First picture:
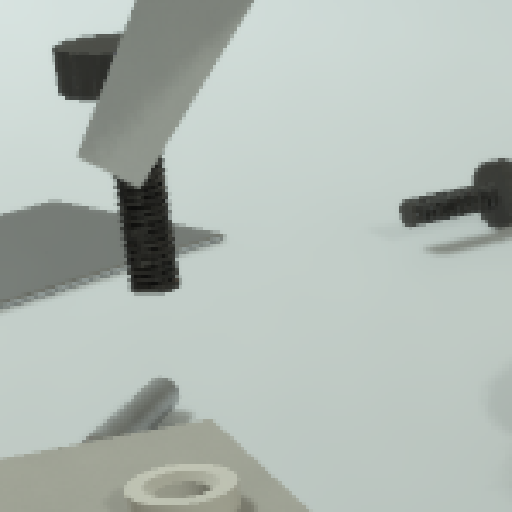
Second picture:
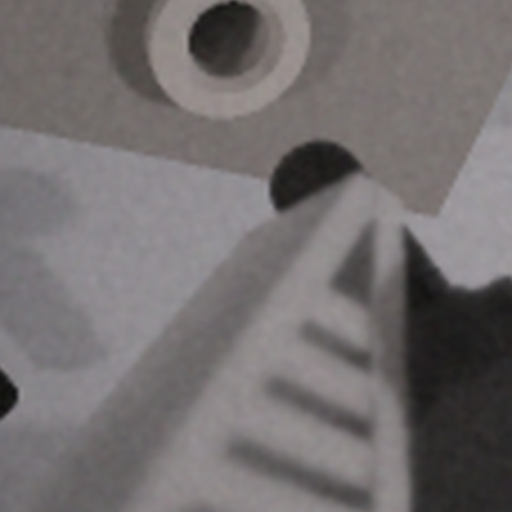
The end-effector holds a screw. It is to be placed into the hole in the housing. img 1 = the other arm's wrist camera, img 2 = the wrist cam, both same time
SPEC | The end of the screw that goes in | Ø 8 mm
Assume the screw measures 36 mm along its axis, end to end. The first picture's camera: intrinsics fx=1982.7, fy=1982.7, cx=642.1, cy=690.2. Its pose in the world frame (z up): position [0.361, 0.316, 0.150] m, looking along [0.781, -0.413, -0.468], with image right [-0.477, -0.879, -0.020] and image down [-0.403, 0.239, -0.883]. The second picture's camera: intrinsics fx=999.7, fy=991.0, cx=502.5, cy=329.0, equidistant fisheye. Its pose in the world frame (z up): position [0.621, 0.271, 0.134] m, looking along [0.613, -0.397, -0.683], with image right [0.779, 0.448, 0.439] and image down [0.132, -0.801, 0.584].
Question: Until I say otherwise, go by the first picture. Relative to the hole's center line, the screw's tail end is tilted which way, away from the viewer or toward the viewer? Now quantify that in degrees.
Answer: Away, 1 degree
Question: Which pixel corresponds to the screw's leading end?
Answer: (155, 287)
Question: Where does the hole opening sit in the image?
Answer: (181, 484)
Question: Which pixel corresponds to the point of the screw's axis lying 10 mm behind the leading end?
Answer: (146, 222)
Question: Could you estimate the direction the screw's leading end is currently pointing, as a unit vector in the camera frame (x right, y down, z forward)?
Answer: [0.03, 0.89, 0.46]
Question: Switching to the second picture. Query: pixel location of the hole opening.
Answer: (231, 44)
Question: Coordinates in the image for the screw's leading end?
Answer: (313, 180)
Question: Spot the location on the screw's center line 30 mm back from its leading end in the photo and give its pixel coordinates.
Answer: (467, 413)
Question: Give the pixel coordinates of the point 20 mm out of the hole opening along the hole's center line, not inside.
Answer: (278, 119)
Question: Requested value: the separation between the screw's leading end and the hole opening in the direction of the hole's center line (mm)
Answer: 32 mm
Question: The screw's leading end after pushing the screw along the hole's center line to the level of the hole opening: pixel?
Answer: (229, 45)
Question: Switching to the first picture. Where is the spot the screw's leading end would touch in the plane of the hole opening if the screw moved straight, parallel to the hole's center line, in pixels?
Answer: (182, 484)
